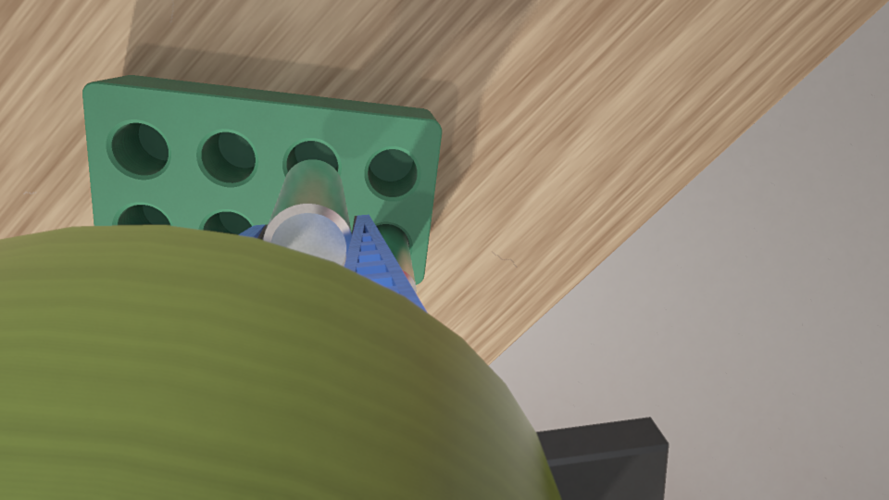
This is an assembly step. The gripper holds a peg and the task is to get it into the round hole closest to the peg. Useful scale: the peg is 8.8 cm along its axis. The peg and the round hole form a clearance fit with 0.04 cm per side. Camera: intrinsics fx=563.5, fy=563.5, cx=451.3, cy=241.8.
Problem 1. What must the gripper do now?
Tilt the peg's back end 5 degrees left and 4 degrees down in the image, pivoting on its tip. Move the peg 0.004 m left. Then slide it straight in.
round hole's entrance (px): [312, 166]
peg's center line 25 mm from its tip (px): [312, 199]
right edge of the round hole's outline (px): [338, 165]
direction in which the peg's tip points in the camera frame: [-0.22, -0.27, 0.94]
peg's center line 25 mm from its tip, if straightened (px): [307, 205]
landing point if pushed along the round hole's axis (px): [321, 165]
